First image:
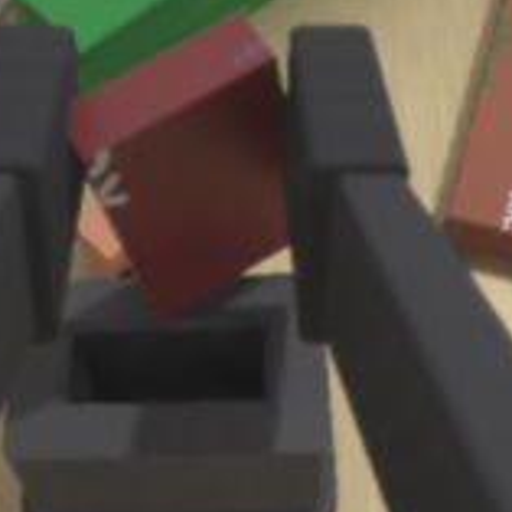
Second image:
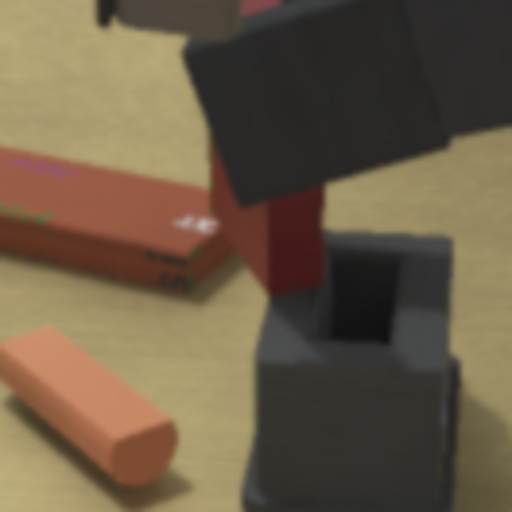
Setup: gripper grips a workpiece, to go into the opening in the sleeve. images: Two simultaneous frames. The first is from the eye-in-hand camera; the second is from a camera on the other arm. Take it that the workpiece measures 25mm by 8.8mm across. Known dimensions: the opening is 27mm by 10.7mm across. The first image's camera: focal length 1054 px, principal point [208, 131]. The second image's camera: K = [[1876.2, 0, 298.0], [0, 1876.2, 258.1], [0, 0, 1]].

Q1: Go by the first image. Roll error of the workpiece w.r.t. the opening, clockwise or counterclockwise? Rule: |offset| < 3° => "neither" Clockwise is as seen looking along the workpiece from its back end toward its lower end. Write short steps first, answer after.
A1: Across its lower end, its midline runs from [147, 298] to [298, 211]
Matched to the opening, that would run from [138, 262] to [310, 245]
So it's rolled about 28° counterclockwise
So: Counterclockwise
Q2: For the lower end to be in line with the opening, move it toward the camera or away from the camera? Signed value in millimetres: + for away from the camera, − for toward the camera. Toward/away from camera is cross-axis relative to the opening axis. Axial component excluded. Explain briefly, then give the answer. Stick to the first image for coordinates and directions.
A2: The first image: lower end at [223, 254], opening at [165, 361]
The second image: lower end at [265, 248], opening at [359, 294]
Let g be the gap along the axis, d the offset away from the first image's camera, and s the offset to the right in the first image
s ≈ 10.3 mm
In the first image it looks 12.7 mm out along the axis: 0.45 g + 0.89 d - 0.07 s = 12.7
In the second image it looks 6.7 mm out along the axis: 0.89 g - 0.04 d + 0.46 s = 6.7
Solving: g = 2.8 mm, d = 13.7 mm
So: -13.7
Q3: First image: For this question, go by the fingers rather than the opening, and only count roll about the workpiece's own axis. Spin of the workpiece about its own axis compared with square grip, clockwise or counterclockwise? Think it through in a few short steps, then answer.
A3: Across its lower end, its midline runs from [147, 298] to [298, 211]
Square in the fingers, that would run from [138, 262] to [310, 245]
So it's rolled about 28° counterclockwise
So: Counterclockwise
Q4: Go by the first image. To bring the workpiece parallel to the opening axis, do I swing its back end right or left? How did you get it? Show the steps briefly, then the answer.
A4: Lower end at [223, 254]
30 mm back along its center line: [179, 127]
If it were straight, that would be at [209, 122]
The difference has a component of 30.7 px left
At about 8.28 px/mm, that's 30.7 / 8.28 = 3.7 mm
Its back end leans asin(3.7 / 30) = 7° that way, so its lower end points right
So: Right
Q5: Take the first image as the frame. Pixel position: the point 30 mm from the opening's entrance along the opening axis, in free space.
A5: [139, 243]
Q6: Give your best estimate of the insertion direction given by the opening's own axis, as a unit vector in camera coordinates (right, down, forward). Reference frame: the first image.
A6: [0.07, 0.62, 0.78]
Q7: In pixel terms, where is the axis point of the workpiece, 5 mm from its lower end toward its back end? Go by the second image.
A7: [264, 220]
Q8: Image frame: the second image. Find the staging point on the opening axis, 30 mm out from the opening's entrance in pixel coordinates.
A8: [363, 104]
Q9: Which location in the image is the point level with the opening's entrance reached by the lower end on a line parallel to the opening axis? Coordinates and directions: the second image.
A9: [265, 264]
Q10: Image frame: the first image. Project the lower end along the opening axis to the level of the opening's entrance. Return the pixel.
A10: [224, 264]
